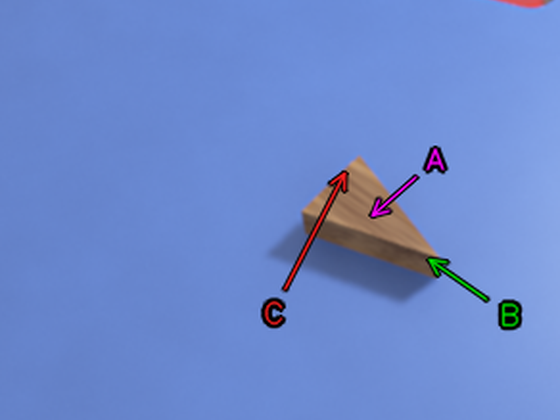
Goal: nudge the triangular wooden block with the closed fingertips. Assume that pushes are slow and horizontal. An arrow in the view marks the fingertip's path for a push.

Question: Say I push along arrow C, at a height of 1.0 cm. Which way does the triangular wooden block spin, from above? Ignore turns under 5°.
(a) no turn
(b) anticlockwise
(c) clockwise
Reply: c
